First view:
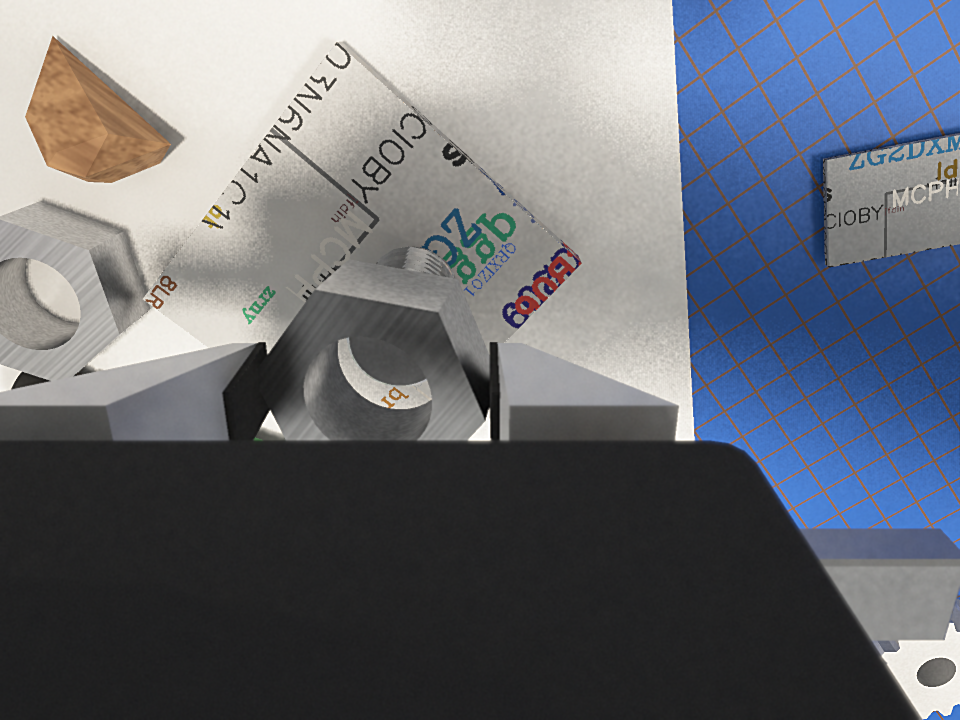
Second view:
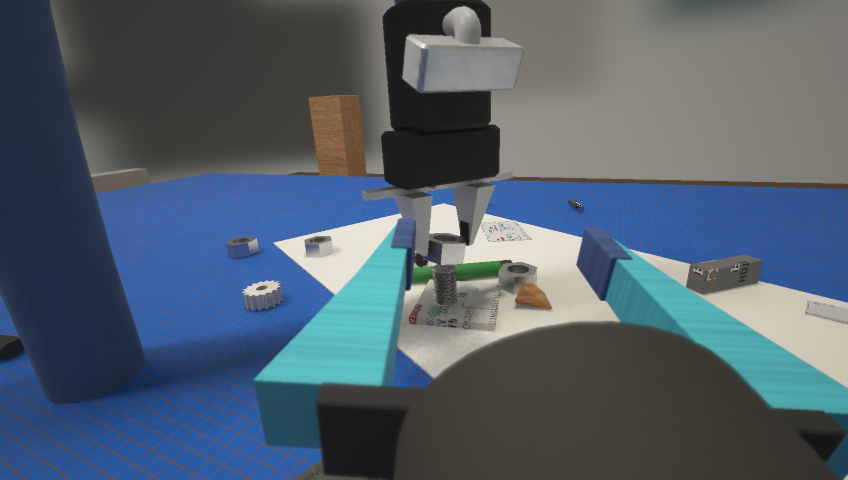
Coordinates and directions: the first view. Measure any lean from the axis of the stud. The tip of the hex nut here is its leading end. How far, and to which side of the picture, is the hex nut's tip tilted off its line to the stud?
8° to the right
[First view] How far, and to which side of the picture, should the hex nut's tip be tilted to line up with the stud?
8° to the left
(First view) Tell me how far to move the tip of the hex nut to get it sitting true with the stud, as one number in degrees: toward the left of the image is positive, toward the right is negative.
8°
